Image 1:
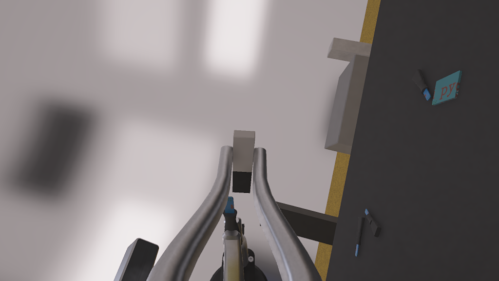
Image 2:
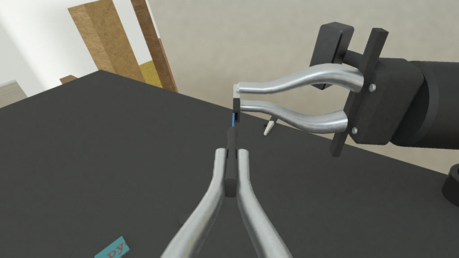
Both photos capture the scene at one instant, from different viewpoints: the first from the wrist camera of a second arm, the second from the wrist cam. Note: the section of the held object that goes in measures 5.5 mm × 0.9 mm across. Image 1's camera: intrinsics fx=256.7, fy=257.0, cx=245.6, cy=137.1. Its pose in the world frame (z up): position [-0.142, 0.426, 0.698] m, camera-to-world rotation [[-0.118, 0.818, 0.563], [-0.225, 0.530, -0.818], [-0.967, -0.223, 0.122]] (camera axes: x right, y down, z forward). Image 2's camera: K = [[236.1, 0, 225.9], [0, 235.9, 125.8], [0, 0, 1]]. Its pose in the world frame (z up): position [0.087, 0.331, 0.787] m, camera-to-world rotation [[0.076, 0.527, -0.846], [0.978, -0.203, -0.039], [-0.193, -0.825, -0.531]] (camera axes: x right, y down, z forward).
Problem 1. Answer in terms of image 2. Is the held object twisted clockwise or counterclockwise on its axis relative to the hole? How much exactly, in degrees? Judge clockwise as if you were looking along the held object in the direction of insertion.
Can't tell exactly from this view: probably between 14° clockwise and 14° counterclockwise. I'd look again from closer, or from another side.
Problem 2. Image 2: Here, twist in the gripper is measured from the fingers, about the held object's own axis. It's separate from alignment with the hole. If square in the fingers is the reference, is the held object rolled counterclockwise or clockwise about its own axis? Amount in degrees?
Hard to tell from this view: probably between 19° clockwise and 9° counterclockwise. I'd look again from closer, or from another side.
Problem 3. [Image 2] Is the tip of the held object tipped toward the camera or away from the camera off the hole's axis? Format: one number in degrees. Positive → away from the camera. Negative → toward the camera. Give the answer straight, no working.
-3
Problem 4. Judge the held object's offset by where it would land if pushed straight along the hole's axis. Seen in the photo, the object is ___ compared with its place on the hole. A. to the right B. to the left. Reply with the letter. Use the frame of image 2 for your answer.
B
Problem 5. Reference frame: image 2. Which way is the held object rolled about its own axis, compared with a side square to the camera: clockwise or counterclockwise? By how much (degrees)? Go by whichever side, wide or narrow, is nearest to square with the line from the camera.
Can't tell exactly from this view: somewhere between 5° clockwise and 29° counterclockwise. A closer look or another angle would help.
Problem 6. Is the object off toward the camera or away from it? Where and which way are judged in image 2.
toward
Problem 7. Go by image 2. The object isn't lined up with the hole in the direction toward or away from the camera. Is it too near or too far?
Too near
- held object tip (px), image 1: (228, 196)
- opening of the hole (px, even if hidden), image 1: (241, 189)
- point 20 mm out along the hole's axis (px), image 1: (240, 210)
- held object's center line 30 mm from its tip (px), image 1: (231, 225)
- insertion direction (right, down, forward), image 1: [0.05, -0.75, -0.66]
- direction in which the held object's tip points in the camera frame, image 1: [-0.01, -0.75, -0.66]
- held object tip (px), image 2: (233, 115)
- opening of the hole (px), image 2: (236, 116)
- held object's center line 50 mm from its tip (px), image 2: (230, 185)
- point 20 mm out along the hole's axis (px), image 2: (236, 135)
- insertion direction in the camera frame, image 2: [0.04, -0.58, 0.81]
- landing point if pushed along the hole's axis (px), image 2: (233, 107)
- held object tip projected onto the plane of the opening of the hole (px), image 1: (228, 185)
